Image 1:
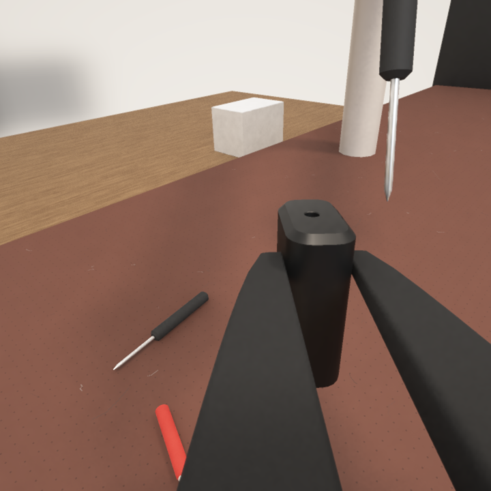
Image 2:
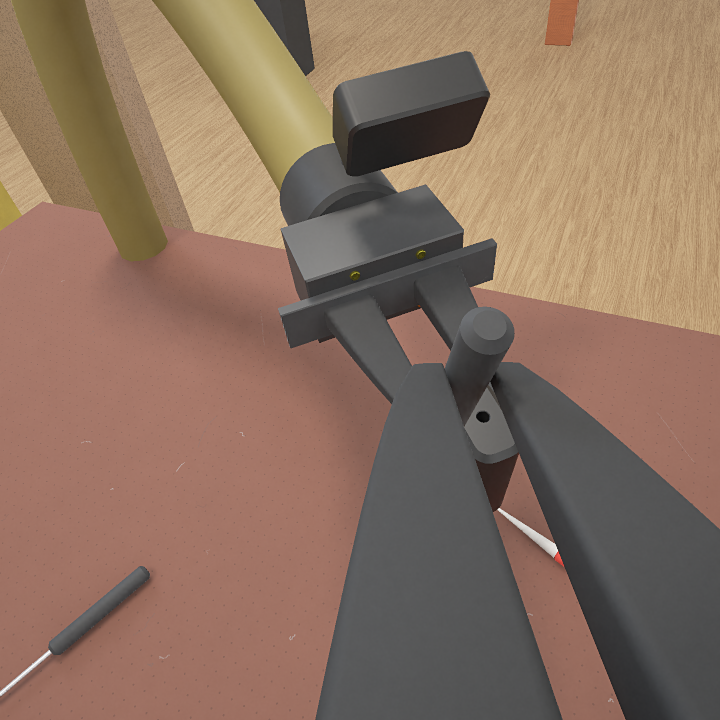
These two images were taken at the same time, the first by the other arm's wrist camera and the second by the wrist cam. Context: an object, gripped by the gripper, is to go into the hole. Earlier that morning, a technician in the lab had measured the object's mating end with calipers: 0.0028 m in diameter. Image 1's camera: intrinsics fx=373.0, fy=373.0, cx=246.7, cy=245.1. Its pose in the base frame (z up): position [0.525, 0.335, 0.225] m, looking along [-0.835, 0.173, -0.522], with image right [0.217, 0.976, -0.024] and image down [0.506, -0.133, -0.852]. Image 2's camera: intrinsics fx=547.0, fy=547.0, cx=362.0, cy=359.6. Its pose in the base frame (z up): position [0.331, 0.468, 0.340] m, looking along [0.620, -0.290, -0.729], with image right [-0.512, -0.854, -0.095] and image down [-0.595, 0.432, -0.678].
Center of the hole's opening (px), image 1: [312, 214]
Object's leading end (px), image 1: [387, 201]
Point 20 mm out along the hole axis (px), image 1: [316, 151]
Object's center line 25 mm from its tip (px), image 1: [392, 126]
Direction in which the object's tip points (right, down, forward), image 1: [0.02, 0.98, 0.22]
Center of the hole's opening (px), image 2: [483, 416]
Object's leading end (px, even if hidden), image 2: [425, 464]
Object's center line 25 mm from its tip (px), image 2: [434, 445]
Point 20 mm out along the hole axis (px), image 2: [489, 387]
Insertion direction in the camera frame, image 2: [0.07, 0.59, 0.80]
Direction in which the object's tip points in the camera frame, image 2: [-0.01, 0.42, 0.91]
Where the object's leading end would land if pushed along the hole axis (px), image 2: [425, 465]
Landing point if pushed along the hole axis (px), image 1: [387, 202]
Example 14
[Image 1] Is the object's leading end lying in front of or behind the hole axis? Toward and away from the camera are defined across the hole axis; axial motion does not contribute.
Behind
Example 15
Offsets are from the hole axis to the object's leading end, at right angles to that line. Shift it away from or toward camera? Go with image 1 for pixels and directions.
Toward
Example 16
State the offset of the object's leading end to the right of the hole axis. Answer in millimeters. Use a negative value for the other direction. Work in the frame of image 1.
+24
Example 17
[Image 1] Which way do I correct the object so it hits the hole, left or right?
left
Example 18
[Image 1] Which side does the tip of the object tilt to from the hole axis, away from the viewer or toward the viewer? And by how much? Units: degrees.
12° toward
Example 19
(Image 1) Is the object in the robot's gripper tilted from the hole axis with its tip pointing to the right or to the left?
Right
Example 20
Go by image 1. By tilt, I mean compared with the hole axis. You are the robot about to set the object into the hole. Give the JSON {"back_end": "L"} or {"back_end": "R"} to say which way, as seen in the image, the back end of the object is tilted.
{"back_end": "L"}
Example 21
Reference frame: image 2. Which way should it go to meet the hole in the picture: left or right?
Right
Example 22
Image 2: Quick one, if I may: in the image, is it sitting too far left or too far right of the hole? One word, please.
left
